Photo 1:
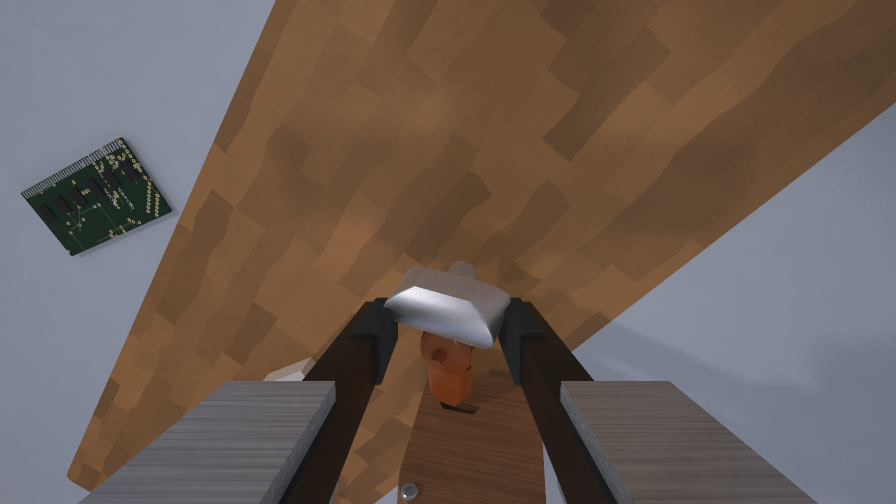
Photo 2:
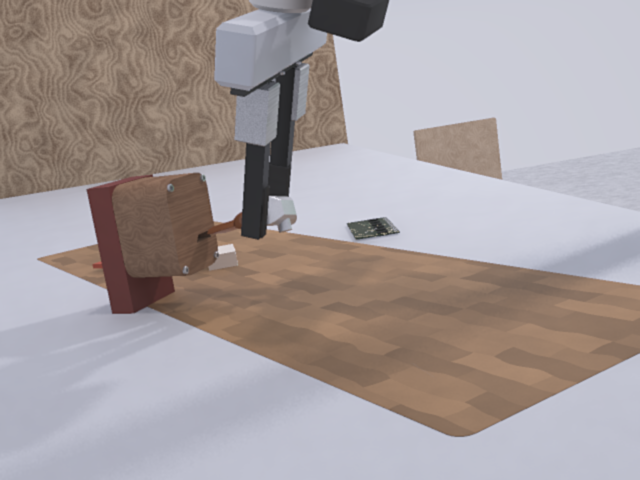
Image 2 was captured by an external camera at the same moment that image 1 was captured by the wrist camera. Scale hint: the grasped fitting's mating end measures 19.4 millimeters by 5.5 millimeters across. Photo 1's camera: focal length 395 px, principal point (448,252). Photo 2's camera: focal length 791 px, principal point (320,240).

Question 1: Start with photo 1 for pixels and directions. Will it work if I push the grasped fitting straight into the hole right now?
Not yet. Swing the grasped fitting's tail end 3.9° right and 11.5° away from the camera, pivoting on its tip. Roll it 11.9° counterclockwise, as seen from its tail end. Move the grasped fitting 5.2 mm right and 1.8 mm away from the camera. Then slide it straight in.
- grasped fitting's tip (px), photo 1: (447,400)
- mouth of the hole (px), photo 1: (458,406)
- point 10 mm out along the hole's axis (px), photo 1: (461,389)
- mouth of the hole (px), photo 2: (203,236)
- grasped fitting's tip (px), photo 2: (211,231)
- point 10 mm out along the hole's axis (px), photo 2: (214,235)
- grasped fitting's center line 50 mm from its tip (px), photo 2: (267,213)
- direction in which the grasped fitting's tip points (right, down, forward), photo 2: [-0.88, 0.26, 0.41]
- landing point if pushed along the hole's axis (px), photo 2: (206,232)
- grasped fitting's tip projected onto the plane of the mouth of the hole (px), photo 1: (446,407)

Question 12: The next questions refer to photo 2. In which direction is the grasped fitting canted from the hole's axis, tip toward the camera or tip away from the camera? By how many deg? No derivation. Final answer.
toward, 1.0°
